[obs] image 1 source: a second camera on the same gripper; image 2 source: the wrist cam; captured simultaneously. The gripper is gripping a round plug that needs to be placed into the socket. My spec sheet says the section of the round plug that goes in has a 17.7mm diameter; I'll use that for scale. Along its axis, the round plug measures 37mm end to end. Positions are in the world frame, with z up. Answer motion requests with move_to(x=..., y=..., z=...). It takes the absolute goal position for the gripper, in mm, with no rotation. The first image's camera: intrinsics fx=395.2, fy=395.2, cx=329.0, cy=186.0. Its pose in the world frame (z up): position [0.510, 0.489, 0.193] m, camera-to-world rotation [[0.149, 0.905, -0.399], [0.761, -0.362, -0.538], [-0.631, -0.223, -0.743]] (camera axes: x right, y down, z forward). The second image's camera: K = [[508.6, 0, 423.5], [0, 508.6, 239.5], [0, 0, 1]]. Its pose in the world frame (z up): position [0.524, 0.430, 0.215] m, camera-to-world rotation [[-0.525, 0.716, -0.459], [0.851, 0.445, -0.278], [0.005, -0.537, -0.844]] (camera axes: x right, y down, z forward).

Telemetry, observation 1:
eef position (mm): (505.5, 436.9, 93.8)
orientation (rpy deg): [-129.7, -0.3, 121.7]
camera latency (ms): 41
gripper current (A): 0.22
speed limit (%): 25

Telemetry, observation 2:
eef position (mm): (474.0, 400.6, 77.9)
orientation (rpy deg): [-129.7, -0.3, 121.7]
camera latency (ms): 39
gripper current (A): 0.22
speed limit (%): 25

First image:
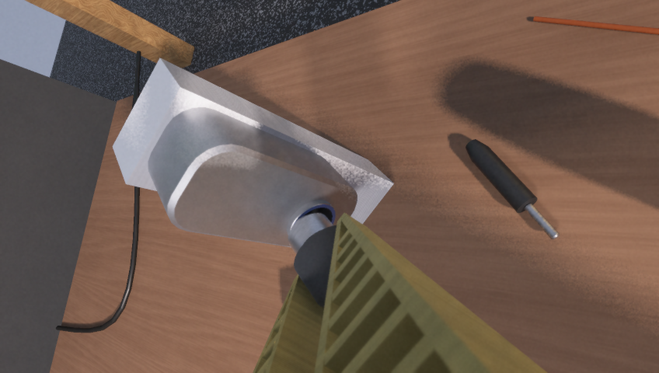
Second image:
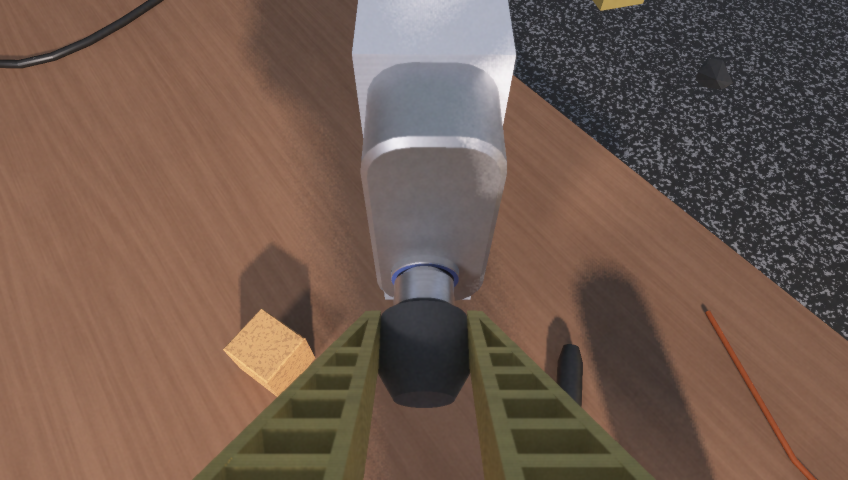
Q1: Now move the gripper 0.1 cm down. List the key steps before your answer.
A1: Now at (474.0, 400.6, 77.9)
Move by (0.0, 0.0, -1.0)
x: 474.0 + 0.0 = 474.0
y: 400.6 + 0.0 = 400.6
z: 77.9 - 1.0 = 76.9
=> move_to(x=474.0, y=400.6, z=76.9)
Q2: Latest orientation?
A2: [-129.7, -0.3, 121.7]
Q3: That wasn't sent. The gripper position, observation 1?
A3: (505.5, 436.9, 93.8)
